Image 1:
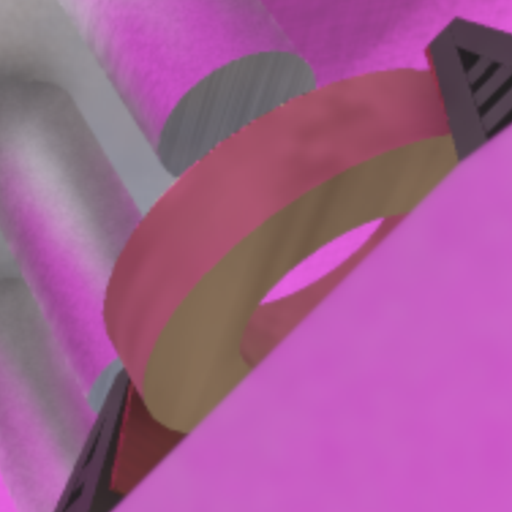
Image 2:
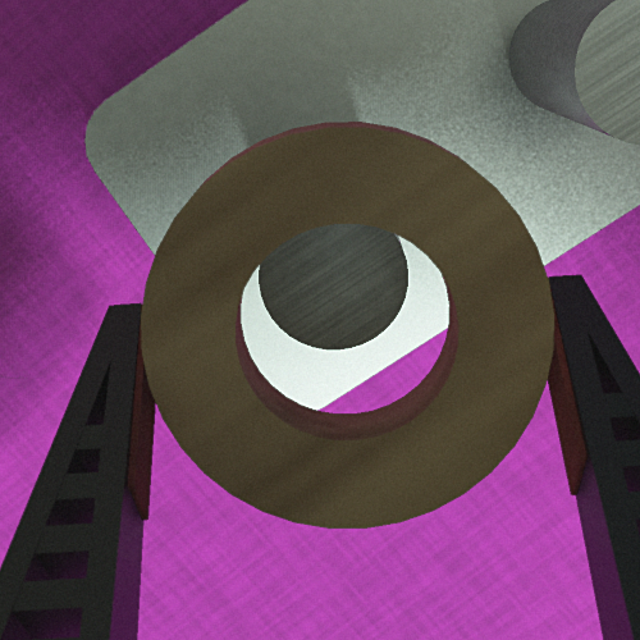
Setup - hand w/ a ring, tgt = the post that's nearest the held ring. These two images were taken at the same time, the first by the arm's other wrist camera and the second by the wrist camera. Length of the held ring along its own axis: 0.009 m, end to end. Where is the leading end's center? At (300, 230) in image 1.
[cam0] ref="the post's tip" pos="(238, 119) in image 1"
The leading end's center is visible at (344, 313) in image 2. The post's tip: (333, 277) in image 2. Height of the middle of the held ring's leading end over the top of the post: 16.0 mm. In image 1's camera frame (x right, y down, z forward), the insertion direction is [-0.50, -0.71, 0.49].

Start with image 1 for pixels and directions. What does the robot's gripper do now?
It's lined up and straight, so slide it straight on.
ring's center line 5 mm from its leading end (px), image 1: (325, 266)
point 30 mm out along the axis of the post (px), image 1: (382, 326)
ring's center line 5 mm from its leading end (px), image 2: (345, 324)
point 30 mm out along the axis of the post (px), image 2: (336, 344)
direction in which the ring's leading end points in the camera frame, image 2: [0.02, -0.15, 0.99]
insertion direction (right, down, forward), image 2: [0.02, -0.18, 0.98]
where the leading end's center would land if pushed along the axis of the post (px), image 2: (342, 281)
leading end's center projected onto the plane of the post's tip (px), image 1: (228, 125)
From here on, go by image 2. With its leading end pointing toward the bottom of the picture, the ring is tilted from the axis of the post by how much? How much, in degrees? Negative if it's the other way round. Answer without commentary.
1
